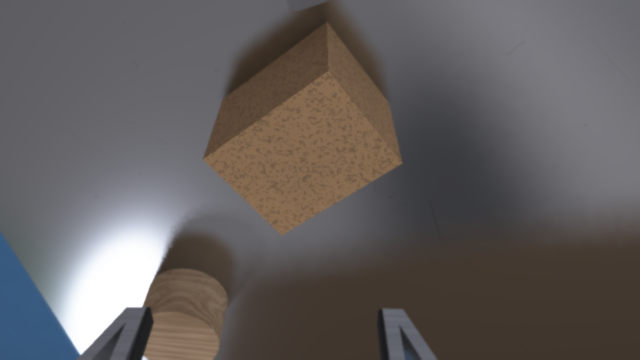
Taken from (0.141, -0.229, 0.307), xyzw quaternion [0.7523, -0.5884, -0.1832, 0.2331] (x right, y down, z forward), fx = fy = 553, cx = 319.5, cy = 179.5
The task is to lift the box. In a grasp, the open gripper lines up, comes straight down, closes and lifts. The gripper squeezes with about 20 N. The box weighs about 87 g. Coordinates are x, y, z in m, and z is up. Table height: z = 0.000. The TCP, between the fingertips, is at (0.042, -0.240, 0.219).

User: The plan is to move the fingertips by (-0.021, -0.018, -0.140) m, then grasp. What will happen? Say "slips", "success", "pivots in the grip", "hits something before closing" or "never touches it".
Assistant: never touches it
